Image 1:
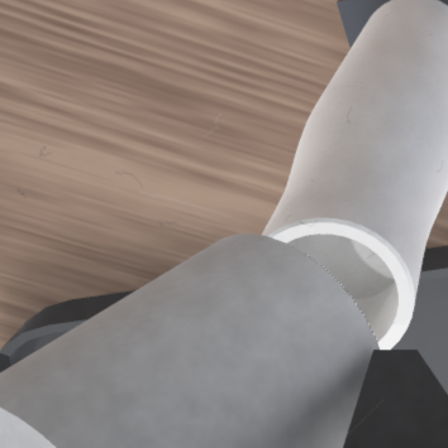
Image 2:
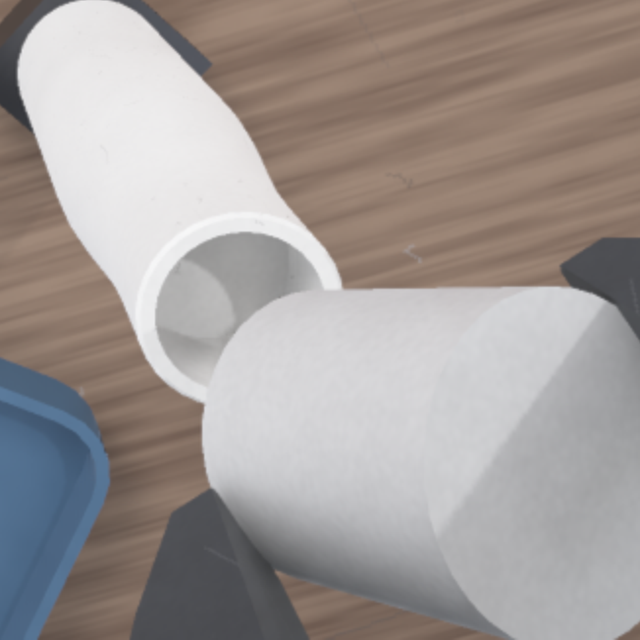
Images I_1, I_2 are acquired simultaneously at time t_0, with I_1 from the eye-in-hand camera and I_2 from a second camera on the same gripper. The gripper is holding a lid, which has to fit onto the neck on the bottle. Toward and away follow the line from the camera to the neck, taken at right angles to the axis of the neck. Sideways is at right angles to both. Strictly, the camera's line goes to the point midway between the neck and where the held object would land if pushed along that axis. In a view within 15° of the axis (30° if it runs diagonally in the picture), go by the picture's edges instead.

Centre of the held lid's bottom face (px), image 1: x=288, y=345
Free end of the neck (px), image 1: x=327, y=297
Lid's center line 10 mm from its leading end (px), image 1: x=210, y=407
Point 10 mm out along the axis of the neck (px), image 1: x=309, y=345
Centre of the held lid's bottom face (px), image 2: x=322, y=433
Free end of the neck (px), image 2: x=240, y=313
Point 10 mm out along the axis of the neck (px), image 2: x=266, y=354
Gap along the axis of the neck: 17.7 mm
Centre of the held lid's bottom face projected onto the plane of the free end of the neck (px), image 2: x=270, y=351
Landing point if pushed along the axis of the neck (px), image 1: x=322, y=259
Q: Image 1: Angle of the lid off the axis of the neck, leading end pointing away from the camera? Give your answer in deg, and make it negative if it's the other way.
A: -16
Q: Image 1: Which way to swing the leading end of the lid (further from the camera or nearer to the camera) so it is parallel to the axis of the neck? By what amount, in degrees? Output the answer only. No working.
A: 16 degrees further
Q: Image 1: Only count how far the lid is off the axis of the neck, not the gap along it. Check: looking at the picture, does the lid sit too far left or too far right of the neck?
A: Too far left
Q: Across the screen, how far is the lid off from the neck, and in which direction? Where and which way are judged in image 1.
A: 2.1 mm to the left
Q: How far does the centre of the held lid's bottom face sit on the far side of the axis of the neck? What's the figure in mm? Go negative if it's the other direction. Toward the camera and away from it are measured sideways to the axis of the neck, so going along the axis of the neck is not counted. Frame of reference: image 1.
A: -4.7
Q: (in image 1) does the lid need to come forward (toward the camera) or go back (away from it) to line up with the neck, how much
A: back, 4.7 mm
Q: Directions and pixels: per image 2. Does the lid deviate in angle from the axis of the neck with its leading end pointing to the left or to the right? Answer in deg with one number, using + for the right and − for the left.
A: -21
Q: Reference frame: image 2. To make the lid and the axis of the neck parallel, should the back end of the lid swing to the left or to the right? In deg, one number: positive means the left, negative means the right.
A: 21
